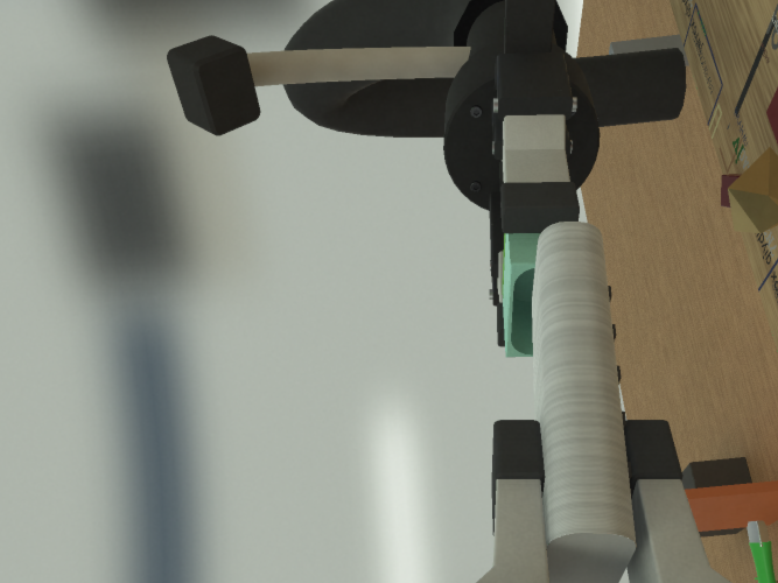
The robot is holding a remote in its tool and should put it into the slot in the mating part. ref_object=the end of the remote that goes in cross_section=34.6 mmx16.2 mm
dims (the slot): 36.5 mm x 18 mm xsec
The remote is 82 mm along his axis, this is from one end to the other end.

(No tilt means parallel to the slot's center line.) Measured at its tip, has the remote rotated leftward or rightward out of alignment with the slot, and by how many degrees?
Rightward, 3°

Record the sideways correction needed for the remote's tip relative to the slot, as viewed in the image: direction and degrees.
Left, 3°

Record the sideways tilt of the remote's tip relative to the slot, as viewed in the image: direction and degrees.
Right, 3°

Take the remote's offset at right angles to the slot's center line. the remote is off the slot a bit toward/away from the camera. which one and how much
toward, 32.1 mm

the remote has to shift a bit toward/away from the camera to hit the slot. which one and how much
away, 32.1 mm

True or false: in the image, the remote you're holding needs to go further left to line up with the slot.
True

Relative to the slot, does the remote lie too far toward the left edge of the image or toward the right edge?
It lies too far toward the right edge.

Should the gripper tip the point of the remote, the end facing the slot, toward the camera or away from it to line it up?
Away from it

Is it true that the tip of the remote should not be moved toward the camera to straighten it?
Yes

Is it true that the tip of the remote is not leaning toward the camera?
No
